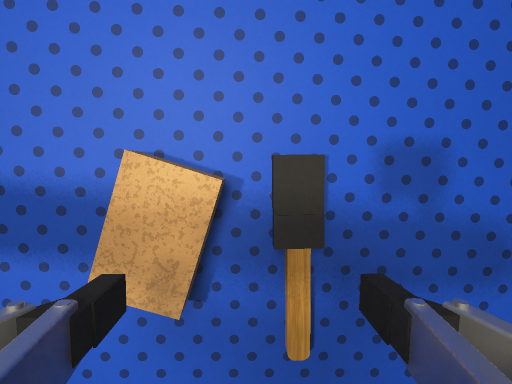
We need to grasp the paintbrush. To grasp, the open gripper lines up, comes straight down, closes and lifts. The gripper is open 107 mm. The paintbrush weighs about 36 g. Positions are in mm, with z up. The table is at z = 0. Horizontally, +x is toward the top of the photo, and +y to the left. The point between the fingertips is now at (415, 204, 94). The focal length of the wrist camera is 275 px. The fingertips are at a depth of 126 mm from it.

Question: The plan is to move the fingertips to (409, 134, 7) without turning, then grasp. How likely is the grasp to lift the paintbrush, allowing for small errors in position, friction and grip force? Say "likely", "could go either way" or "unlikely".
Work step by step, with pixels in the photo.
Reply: Open fingertips: (267, 247) and (402, 247)
Their height above the table: 7 mm
Way in: clear.
The fingers overlap it by 6 mm from their tips.
Width at the pads: 37 mm
Once gripped, the pads press on it head-on.
Weight: about 36 g
Center of mass: (297, 243), 1 mm horizontally from the middle of where it's gripped
The pads can hold that.
Answer: likely

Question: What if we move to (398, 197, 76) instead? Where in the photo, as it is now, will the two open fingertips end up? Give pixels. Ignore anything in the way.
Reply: (157, 306) and (358, 305)

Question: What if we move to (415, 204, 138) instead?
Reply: (59, 362) and (419, 358)

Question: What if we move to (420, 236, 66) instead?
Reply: (89, 260) and (283, 260)

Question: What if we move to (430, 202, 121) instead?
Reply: (97, 287) and (398, 286)

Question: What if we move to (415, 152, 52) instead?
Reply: (243, 259) and (414, 259)

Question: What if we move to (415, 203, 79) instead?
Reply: (141, 278) and (350, 278)

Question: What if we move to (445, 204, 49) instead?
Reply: (156, 209) and (331, 210)

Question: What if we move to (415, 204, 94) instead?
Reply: (126, 292) and (360, 291)
